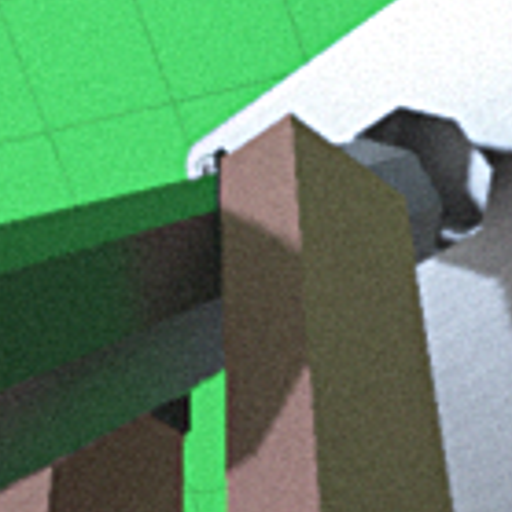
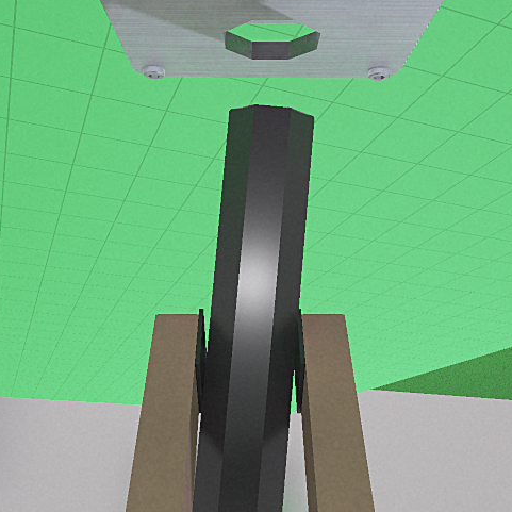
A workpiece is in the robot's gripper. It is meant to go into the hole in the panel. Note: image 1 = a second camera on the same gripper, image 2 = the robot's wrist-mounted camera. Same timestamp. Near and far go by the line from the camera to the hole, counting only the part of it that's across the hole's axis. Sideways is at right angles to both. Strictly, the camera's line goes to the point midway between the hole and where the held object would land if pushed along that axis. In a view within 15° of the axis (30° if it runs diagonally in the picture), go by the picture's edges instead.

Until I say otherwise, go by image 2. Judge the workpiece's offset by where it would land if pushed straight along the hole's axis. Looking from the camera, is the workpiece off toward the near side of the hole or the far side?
Near side
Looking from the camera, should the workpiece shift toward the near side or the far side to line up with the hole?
Far side
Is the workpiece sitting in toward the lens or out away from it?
in
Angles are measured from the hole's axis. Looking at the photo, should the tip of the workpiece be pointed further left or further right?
It should be pointed further left.
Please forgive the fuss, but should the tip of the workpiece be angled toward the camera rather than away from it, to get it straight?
No
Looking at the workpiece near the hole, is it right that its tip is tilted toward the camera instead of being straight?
Yes
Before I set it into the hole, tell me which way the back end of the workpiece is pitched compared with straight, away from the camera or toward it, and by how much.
Away from the camera by 2°
